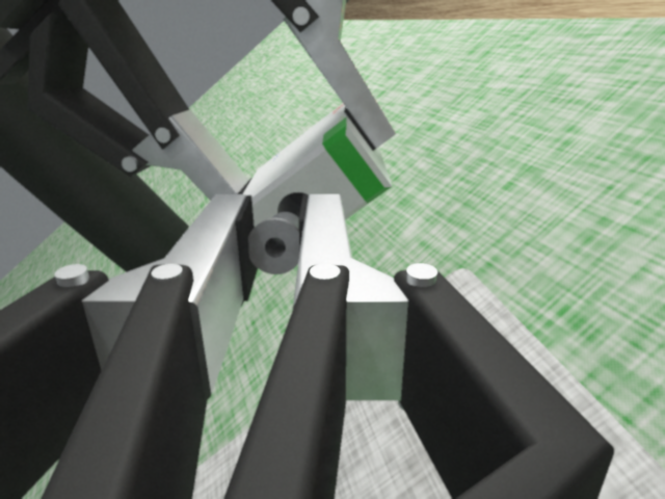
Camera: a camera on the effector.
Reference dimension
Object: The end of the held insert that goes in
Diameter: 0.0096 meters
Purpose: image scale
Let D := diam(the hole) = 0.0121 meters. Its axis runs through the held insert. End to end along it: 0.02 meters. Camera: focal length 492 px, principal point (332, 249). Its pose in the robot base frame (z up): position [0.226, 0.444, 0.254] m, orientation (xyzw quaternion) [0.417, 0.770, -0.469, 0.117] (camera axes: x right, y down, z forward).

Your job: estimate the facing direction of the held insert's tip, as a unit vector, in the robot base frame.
[-0.41, -0.83, -0.38]
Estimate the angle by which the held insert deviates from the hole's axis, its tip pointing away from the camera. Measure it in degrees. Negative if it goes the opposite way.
9
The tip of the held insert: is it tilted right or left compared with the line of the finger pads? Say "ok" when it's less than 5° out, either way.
ok
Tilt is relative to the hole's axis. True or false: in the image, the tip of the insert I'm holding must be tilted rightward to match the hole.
False
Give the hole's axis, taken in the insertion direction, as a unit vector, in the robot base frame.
[-0.51, -0.83, -0.24]
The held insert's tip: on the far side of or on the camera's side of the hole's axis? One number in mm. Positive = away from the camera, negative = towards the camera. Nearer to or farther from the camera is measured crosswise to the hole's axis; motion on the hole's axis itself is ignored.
1
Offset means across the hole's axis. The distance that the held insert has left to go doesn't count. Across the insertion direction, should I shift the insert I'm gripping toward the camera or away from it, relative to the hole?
I should shift it toward the camera.
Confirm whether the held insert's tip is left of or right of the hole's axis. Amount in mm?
2 mm left
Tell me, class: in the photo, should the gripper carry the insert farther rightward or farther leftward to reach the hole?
It should carry it farther rightward.
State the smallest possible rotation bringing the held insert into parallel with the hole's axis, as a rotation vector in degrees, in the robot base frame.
[-6, 5, -5]
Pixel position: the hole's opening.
(298, 212)
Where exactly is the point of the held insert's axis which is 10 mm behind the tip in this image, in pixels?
(280, 238)
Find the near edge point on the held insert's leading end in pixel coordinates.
(290, 212)
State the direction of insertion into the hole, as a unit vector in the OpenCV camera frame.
[0.01, -0.40, 0.92]
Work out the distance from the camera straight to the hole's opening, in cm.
14.2 cm
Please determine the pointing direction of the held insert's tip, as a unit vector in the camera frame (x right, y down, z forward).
[0.03, -0.24, 0.97]
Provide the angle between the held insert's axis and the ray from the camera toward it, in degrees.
14
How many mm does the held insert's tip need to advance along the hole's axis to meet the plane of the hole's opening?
12 mm
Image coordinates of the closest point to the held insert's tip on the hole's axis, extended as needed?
(294, 227)
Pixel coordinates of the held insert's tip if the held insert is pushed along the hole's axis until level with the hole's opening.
(289, 214)
